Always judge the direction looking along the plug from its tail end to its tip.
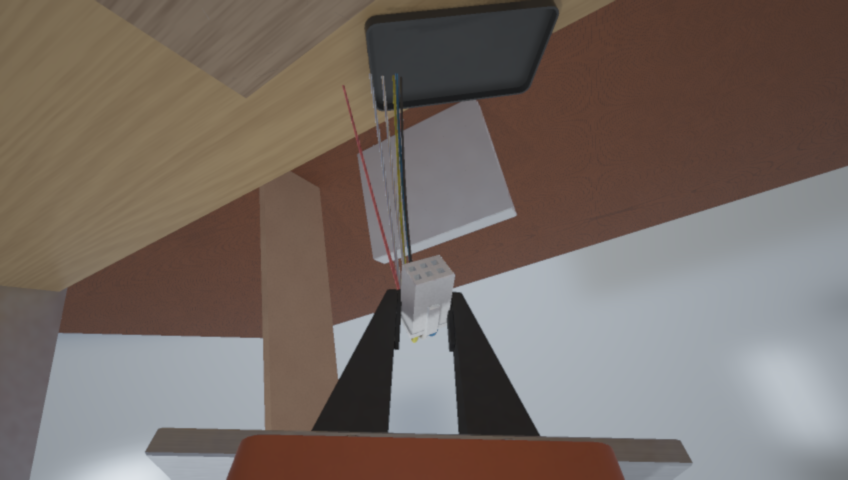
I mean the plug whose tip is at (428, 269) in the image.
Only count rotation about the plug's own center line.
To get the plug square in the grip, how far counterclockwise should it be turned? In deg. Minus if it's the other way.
26
